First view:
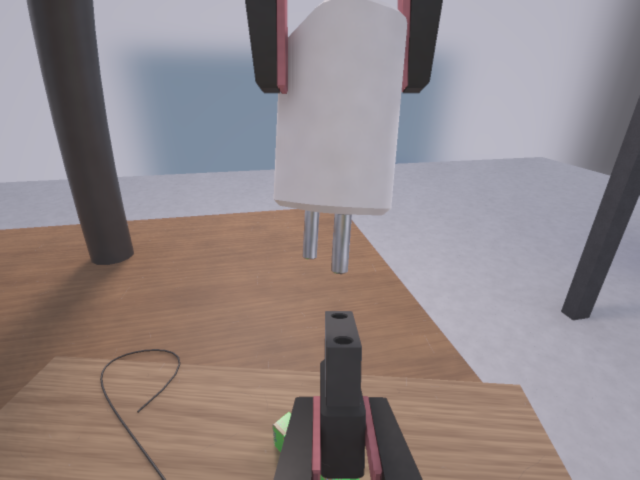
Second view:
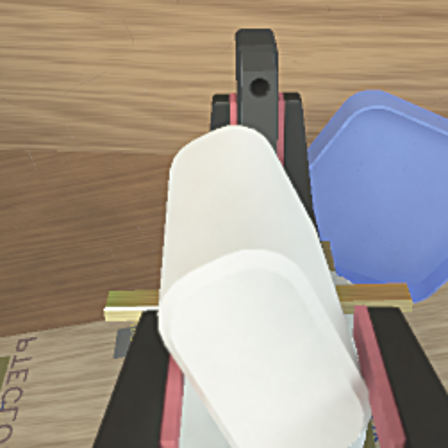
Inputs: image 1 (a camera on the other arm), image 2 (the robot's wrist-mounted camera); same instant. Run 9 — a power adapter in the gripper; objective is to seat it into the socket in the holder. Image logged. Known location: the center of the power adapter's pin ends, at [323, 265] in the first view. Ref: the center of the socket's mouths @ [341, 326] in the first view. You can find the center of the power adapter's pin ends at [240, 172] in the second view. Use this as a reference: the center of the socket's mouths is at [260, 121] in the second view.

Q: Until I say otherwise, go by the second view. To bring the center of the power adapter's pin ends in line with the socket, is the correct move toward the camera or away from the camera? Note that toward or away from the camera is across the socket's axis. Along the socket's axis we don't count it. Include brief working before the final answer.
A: The second view: tip at [240, 172], socket at [260, 121]
The first view: tip at [323, 265], socket at [341, 326]
Let g be the gap along the axis, d the offset away from the second view's camera, and s the offset to the right in the second view
s ≈ -5.8 mm
In the second view it looks 11.5 mm out along the axis: 0.4 g + 0.91 d + 0.04 s = 11.5
In the first view it looks 16.7 mm out along the axis: 0.93 g - 0.37 d + 0.04 s = 16.7
Solving: g = 19.9 mm, d = 4.2 mm
Answer: Toward
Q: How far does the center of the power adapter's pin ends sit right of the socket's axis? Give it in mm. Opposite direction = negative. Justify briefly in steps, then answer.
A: Tip at [240, 172], socket at [260, 121]
Gap along the axis ≈ 19.8 mm
Pushed straight in, it lands at [239, 136]
Its miss has a component of 21.8 px left
Scale that way ≈ 3.74 px/mm
Offset = 21.8 / 3.74 = 5.8 mm
Answer: -5.8
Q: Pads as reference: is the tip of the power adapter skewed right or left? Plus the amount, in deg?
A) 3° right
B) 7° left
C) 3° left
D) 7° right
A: C
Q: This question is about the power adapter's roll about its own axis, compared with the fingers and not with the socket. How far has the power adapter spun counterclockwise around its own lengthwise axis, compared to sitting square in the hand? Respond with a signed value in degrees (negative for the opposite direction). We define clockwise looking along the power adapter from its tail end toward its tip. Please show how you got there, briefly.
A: Across its tip, its midline runs from [232, 176] to [248, 169]
Square in the fingers, that would run from [231, 173] to [249, 172]
So it's rolled about 27° counterclockwise
Answer: 27
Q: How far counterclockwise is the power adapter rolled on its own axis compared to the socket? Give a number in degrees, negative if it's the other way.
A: 25
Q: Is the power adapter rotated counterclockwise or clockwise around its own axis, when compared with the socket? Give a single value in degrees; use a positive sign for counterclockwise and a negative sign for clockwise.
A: 25
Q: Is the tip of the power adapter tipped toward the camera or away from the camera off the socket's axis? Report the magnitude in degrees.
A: 0°
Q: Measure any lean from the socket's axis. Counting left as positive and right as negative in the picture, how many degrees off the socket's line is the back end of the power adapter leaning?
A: -3°
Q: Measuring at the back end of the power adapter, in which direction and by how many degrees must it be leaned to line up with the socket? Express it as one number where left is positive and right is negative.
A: +3°
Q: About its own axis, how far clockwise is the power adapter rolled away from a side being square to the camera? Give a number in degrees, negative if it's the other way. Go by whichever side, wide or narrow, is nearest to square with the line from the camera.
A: -19
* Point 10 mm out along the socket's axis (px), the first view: [341, 294]
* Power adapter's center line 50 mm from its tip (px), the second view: [262, 321]
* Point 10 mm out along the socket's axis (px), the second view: [262, 137]
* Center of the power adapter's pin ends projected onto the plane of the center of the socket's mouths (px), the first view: [322, 332]
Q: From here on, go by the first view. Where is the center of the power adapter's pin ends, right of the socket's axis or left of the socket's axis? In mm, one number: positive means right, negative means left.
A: -5.4
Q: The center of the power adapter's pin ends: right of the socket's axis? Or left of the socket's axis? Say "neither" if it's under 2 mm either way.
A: Left
